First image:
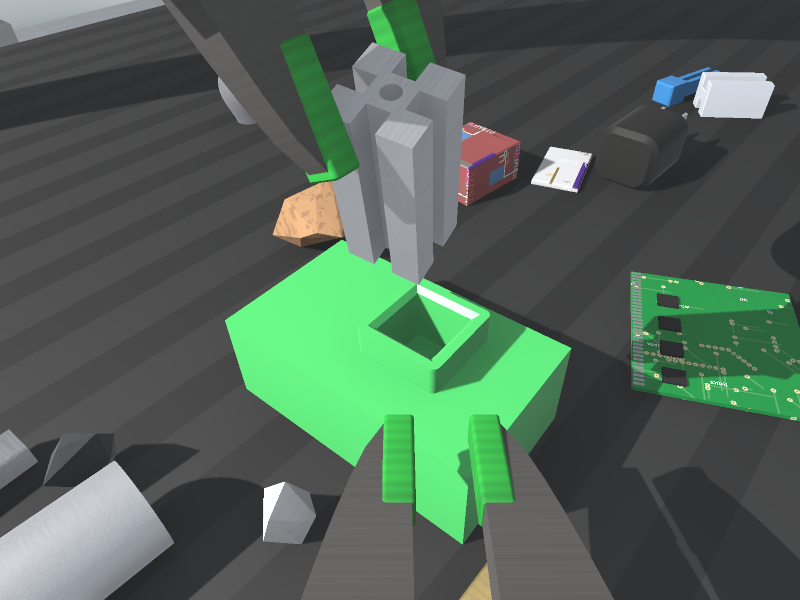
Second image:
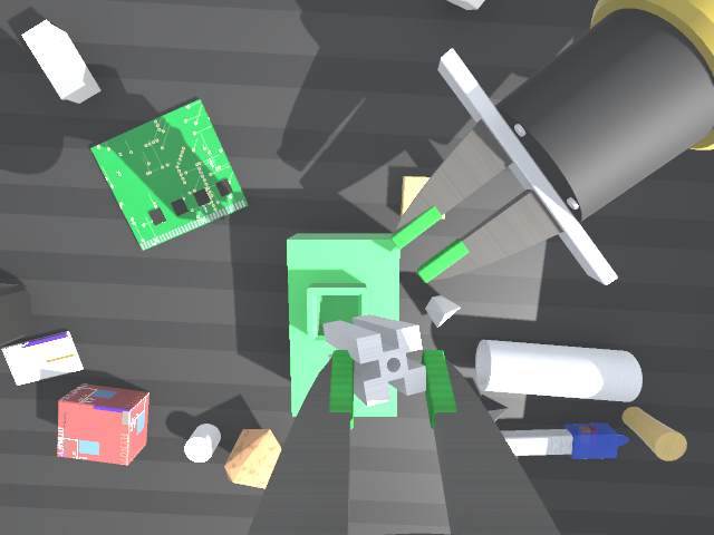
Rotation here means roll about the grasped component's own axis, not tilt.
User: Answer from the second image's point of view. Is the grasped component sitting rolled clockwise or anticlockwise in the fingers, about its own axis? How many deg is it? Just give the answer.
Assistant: anticlockwise, 9.8 degrees
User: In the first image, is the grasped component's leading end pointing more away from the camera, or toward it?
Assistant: away
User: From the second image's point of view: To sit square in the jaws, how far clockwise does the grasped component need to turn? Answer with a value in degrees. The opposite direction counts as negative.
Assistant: 9.8
